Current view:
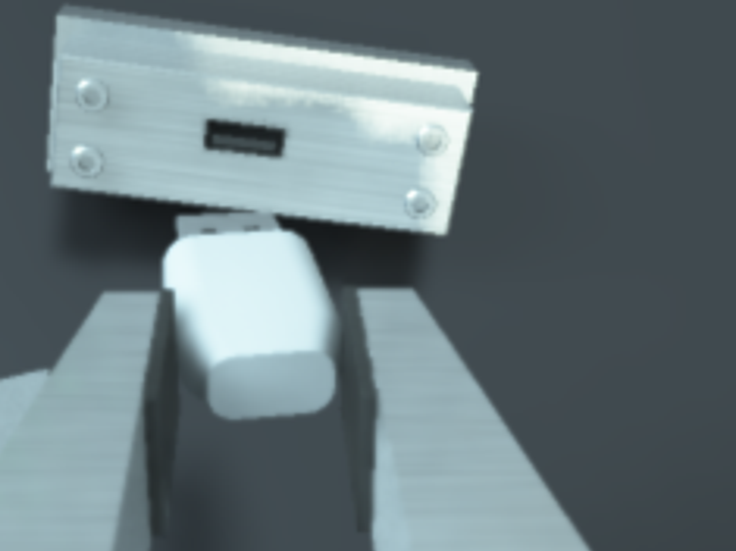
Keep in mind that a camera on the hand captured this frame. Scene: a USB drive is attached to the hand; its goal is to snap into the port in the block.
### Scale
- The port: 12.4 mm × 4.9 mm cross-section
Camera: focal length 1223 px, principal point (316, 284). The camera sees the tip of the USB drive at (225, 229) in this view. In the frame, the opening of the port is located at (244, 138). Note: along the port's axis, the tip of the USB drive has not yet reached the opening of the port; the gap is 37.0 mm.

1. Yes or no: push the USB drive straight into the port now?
No. Swing the USB drive's tail end 8° left, pivoting on its tip. Twist it 8° clockwise, as seen from its tail end. Move the USB drive 2 mm right. Then slide it straight in.

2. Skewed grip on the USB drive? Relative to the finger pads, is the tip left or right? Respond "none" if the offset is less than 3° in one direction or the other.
Left

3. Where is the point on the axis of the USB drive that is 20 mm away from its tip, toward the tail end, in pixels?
(246, 298)

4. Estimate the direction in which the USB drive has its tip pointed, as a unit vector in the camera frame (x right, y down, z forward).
[-0.18, -0.43, 0.89]

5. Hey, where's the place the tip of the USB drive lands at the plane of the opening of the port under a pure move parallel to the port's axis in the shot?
(230, 140)
